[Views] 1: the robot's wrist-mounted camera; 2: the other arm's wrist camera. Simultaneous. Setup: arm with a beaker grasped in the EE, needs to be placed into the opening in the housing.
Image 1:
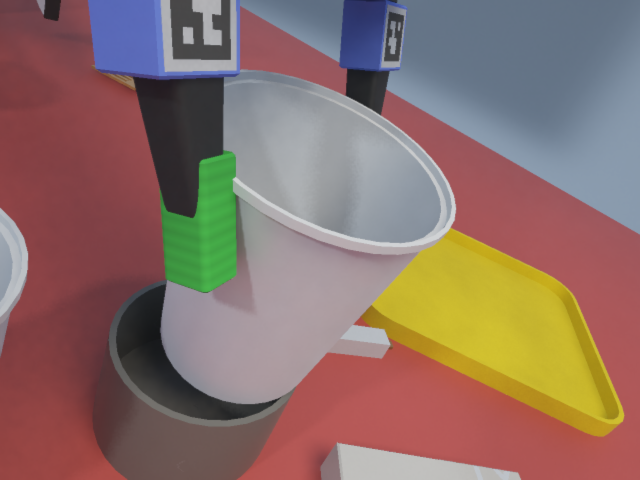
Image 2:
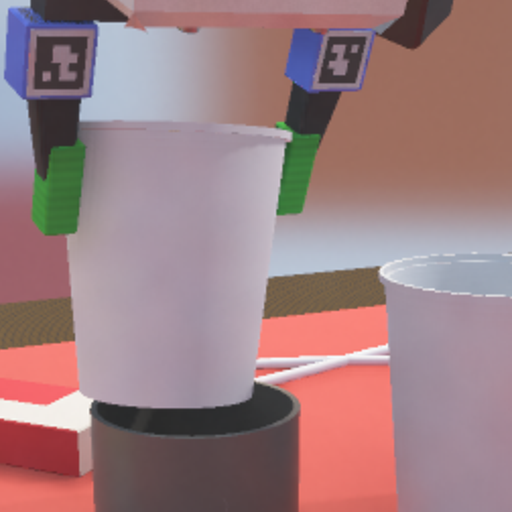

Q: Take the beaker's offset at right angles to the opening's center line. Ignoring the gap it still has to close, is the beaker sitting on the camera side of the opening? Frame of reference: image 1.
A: No

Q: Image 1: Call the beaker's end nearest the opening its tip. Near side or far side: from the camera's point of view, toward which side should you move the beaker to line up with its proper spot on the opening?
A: Near side

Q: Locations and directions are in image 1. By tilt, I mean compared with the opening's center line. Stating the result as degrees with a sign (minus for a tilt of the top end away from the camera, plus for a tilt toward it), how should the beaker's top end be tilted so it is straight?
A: -7°

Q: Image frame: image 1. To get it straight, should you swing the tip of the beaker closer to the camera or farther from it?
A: closer

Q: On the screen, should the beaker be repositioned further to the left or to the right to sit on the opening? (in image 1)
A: It should be repositioned further to the left.
